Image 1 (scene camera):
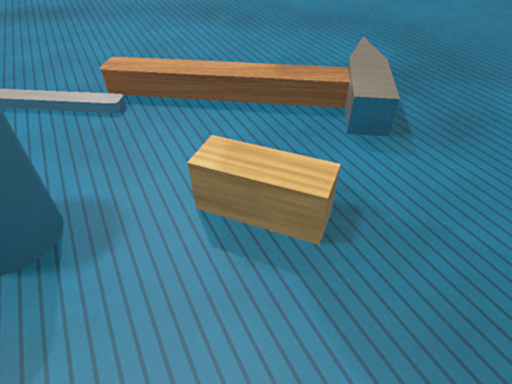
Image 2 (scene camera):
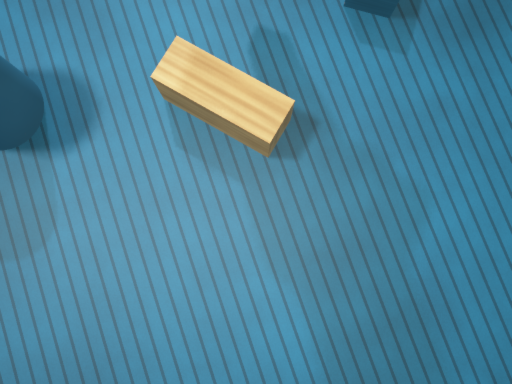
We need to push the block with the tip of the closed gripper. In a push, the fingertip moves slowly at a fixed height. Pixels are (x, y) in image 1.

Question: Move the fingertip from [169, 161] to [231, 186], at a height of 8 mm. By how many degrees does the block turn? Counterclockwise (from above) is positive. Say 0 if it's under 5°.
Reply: 0
